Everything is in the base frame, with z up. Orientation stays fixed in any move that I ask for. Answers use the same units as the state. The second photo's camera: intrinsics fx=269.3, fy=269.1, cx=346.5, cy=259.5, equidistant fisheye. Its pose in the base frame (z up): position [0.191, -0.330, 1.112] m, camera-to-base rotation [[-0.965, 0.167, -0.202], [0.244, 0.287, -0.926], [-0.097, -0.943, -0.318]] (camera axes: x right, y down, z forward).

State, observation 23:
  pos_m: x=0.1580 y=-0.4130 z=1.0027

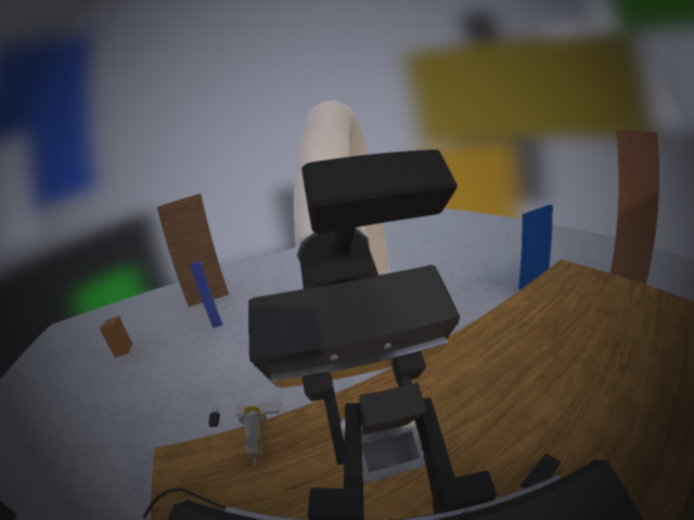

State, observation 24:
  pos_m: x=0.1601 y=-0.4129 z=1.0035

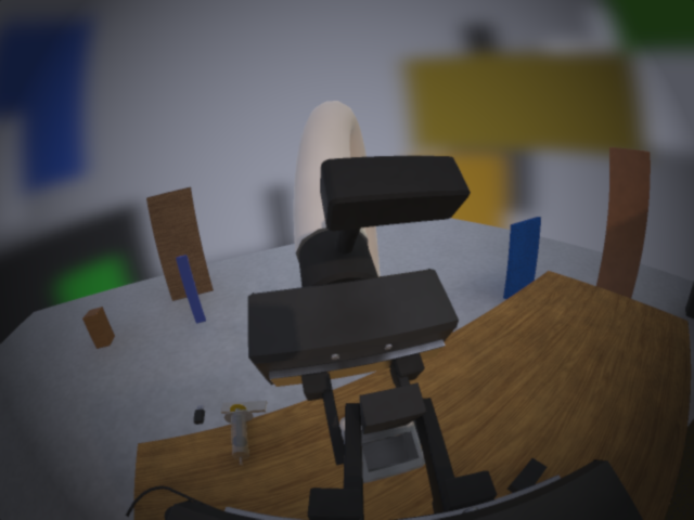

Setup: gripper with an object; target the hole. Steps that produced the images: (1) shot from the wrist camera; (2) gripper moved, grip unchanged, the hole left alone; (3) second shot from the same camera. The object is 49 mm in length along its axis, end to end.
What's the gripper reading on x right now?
0.1601

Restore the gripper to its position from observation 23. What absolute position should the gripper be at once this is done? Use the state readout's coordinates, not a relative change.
x=0.1580 y=-0.4130 z=1.0027
